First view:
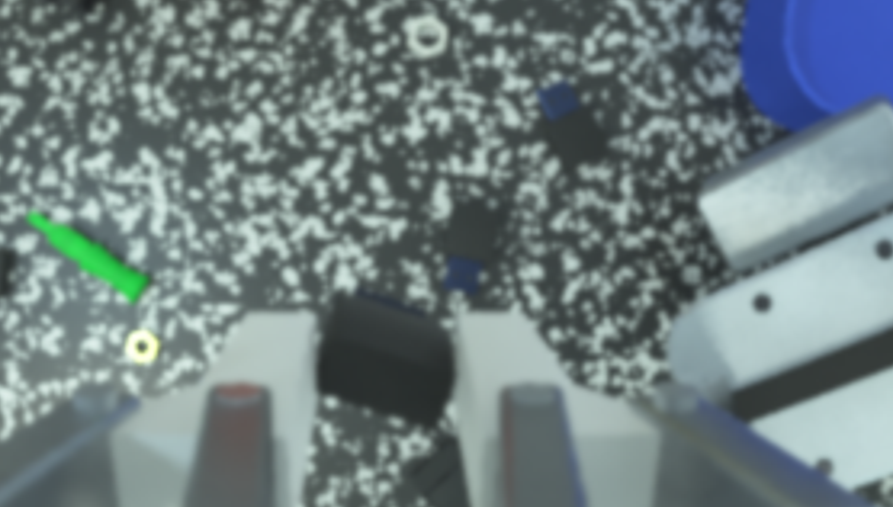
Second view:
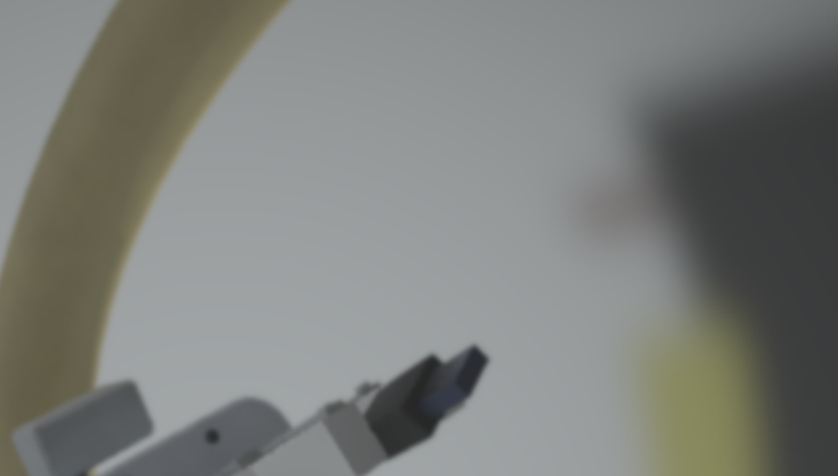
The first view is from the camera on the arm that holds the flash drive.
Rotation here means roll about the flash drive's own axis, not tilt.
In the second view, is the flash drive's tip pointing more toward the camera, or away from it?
toward

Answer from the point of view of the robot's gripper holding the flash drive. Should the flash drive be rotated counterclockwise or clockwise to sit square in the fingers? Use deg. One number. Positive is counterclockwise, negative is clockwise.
20
